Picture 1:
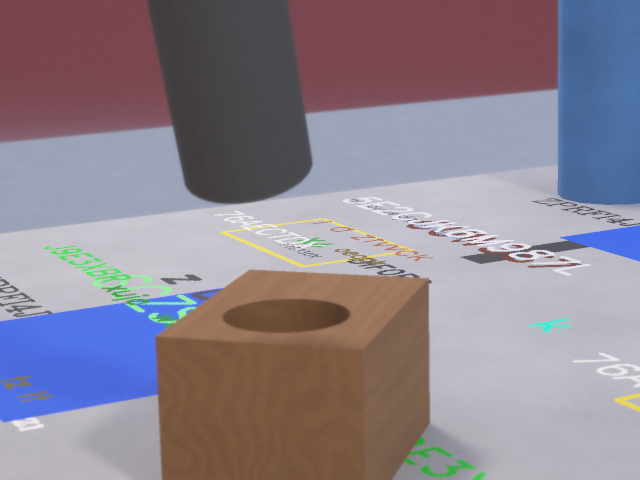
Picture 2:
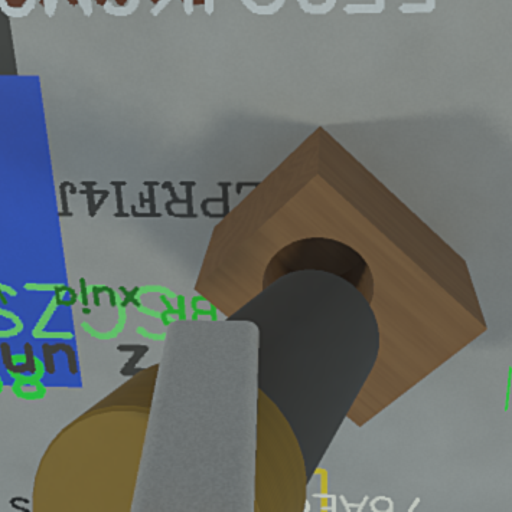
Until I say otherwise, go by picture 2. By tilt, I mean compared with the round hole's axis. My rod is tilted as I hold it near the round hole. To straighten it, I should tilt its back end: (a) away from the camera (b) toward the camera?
a

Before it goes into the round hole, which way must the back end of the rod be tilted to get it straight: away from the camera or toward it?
The back end must be tilted 15° away from the camera.

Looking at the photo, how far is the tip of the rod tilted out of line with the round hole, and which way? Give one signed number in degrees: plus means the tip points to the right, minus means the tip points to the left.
15°

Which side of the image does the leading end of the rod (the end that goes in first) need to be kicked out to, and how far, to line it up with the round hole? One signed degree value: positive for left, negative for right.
15°

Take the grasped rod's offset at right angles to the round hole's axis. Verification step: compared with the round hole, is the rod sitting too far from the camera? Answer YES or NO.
NO

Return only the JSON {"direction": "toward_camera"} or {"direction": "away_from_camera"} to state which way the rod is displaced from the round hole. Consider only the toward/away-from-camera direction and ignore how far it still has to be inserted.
{"direction": "toward_camera"}
